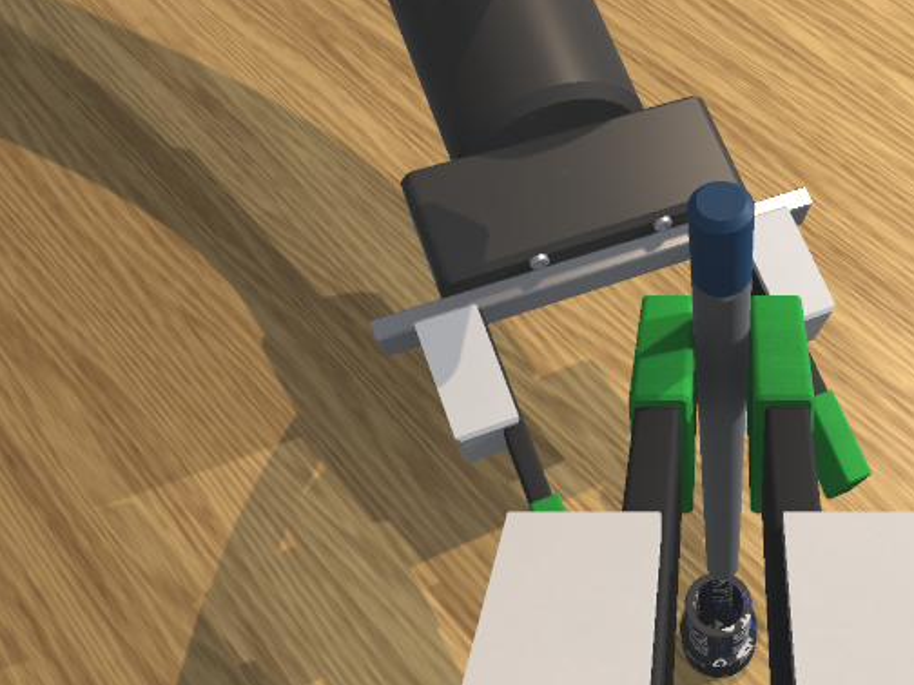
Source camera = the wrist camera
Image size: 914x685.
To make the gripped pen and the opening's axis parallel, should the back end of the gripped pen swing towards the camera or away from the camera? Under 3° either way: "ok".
ok
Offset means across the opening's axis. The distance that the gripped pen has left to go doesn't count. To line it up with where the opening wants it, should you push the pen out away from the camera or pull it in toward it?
Pull in
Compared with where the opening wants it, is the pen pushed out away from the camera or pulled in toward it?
Pushed out
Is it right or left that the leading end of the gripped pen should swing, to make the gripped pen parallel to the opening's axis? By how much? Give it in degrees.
left, 0.1°
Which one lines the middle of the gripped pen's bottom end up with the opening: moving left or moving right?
left
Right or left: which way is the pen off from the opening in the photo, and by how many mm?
Right, 1 mm
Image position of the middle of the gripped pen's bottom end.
(722, 581)
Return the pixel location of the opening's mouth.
(718, 604)
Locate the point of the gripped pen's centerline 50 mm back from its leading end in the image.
(722, 506)
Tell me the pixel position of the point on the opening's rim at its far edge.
(718, 579)
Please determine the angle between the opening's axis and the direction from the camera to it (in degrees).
16.2°
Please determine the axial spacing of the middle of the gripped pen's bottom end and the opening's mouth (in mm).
13 mm
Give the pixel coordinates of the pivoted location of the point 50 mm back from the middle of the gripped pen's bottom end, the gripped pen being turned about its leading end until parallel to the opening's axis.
(723, 504)
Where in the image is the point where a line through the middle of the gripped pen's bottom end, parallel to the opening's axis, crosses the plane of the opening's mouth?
(722, 596)
